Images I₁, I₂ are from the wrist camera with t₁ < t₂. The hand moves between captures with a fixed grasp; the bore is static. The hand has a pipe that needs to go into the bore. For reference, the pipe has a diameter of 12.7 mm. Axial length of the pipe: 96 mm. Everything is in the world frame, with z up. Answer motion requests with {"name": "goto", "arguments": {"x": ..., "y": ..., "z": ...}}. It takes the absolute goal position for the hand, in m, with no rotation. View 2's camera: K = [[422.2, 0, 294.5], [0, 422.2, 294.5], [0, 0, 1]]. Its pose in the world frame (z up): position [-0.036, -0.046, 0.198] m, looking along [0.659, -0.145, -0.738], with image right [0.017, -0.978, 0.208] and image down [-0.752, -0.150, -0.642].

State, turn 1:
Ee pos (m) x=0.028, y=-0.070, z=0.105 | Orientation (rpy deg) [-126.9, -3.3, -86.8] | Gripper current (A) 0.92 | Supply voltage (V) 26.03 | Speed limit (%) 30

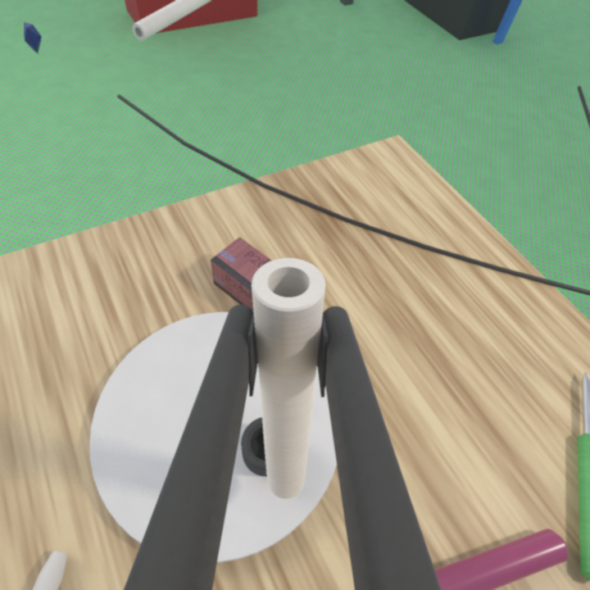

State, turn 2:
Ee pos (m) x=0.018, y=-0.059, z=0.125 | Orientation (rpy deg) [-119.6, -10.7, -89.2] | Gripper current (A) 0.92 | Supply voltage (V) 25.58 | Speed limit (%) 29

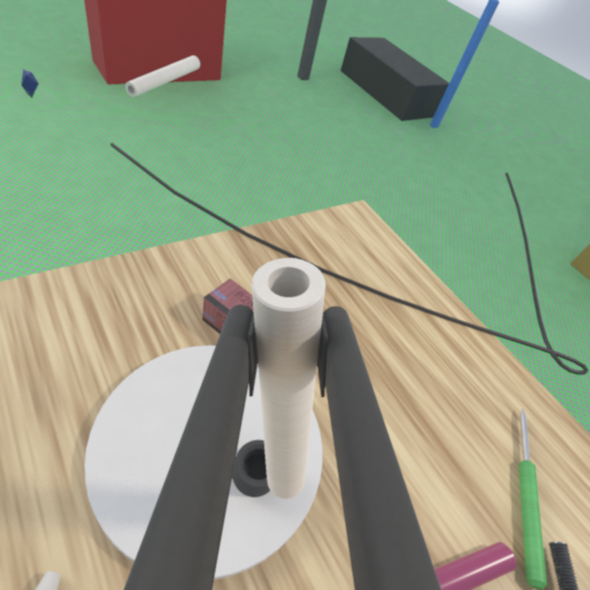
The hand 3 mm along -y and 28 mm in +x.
{"name": "goto", "arguments": {"x": 0.046, "y": -0.062, "z": 0.125}}

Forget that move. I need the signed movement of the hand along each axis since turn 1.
x=-0.010, y=0.011, z=0.020

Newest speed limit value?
29%
